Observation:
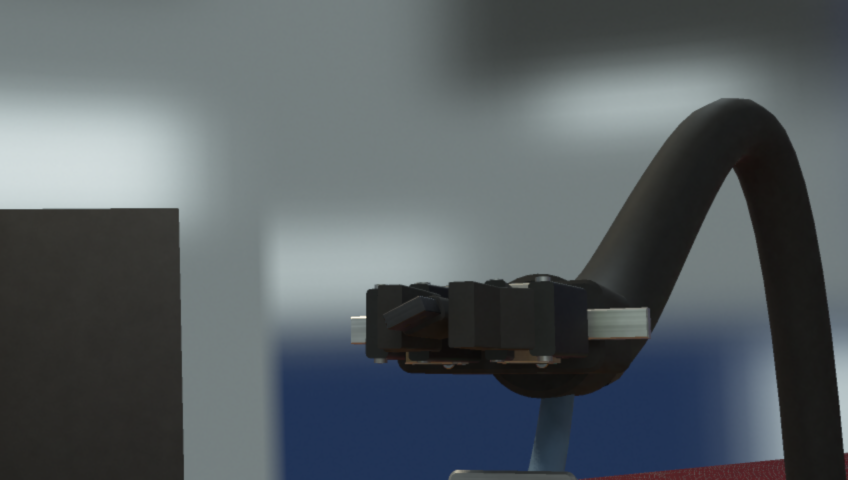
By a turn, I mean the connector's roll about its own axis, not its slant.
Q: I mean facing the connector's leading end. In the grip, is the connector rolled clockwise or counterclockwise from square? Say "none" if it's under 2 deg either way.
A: counterclockwise
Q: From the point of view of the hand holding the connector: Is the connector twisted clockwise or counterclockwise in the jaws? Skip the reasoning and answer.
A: clockwise
